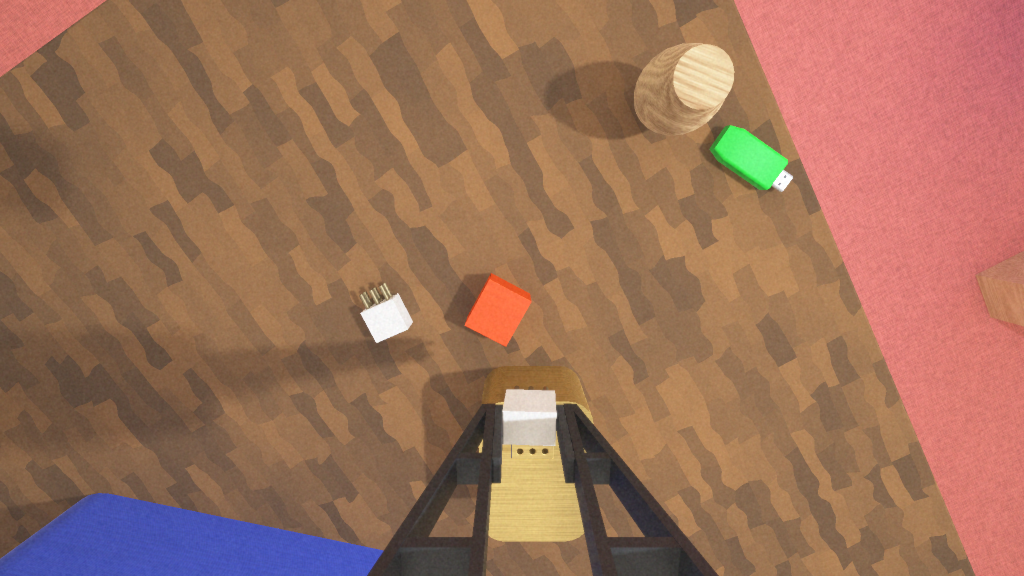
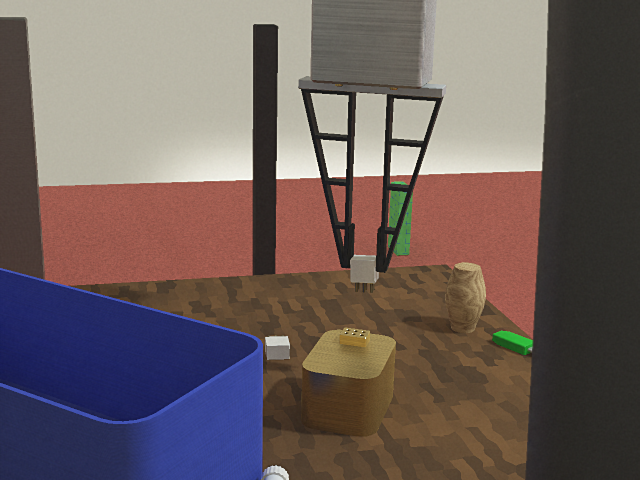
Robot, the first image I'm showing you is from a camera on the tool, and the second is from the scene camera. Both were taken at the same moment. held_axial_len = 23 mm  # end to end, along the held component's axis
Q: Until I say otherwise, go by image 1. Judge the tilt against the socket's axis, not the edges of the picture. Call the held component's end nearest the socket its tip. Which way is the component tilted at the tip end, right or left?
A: Right
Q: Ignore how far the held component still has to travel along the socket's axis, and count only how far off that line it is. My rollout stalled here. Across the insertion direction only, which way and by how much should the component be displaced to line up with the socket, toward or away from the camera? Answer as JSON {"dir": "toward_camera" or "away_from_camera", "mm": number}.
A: {"dir": "away_from_camera", "mm": 31}
